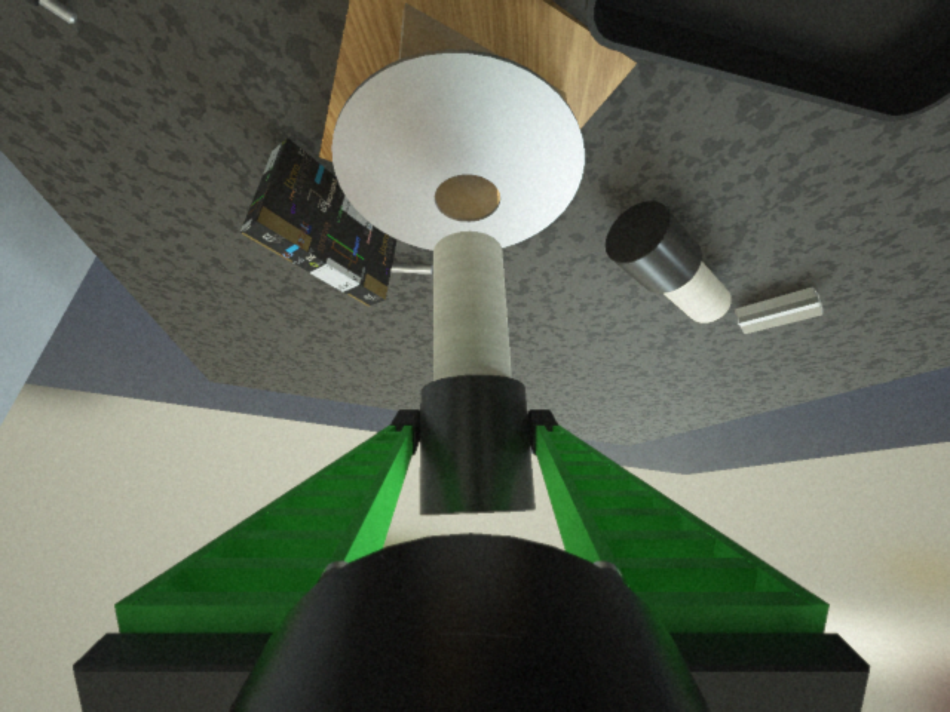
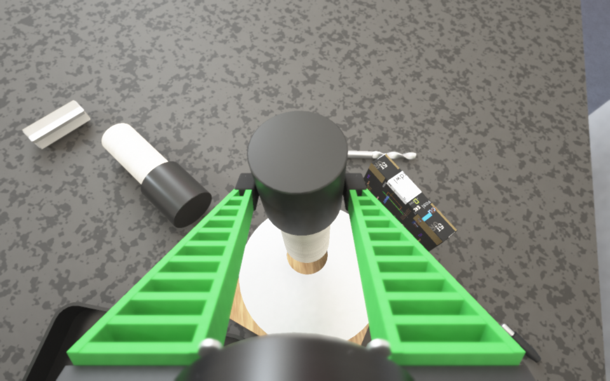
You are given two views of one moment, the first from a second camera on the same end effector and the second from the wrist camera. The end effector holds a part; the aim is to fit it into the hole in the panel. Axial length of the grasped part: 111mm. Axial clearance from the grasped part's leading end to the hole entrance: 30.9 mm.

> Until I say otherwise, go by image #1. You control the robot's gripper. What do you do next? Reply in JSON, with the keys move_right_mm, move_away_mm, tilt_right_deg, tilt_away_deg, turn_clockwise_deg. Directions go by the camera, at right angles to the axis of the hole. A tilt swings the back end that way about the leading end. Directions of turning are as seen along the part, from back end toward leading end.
{"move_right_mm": -0.1, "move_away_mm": 0.2, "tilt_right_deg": -2, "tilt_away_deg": 0, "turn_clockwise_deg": 0}
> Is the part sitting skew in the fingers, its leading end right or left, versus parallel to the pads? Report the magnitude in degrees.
left, 2°
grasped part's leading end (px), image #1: (467, 253)
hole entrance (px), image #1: (467, 200)
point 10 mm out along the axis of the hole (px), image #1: (467, 216)
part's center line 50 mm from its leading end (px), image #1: (471, 354)
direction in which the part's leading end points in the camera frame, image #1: [-0.04, -0.93, 0.37]
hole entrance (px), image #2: (307, 254)
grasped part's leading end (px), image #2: (306, 240)
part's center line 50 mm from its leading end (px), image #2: (303, 211)
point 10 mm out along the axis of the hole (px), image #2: (307, 249)
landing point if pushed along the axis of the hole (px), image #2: (307, 254)
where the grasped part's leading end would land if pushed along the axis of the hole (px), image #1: (467, 199)
